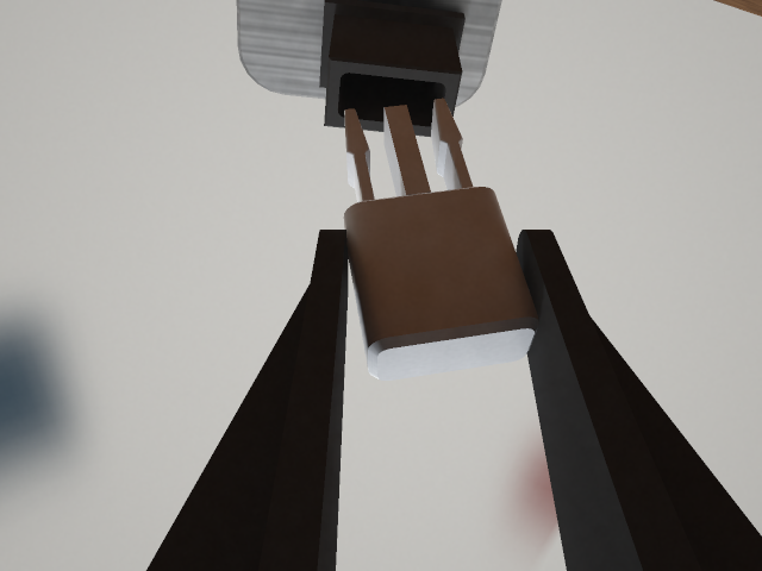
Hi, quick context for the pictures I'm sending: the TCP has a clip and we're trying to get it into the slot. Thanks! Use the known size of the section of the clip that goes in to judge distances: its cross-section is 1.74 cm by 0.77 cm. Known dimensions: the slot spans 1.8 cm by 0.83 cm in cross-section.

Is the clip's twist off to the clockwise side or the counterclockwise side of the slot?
counterclockwise
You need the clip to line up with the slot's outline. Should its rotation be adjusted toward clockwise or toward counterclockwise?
It should be adjusted toward clockwise.
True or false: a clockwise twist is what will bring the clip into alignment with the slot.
True
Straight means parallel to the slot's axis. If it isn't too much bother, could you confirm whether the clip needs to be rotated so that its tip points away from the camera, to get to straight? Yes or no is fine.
Yes
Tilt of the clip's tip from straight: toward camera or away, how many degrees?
Toward, 15°
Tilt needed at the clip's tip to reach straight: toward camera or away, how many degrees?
Away, 15°
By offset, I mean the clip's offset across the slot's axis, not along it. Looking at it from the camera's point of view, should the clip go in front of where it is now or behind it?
behind
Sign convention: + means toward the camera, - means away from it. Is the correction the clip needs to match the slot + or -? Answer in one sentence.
The correction is -.
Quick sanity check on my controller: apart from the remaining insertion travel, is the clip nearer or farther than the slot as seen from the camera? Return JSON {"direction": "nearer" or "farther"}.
{"direction": "nearer"}
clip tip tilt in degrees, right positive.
-9
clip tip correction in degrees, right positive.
9
